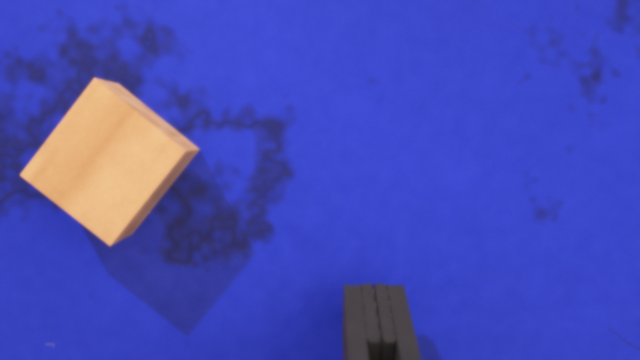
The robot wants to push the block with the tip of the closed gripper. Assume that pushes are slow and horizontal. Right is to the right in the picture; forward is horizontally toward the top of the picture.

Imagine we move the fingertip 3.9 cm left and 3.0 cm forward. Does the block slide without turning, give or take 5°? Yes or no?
No

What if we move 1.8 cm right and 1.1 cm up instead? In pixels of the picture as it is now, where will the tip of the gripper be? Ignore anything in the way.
(482, 333)
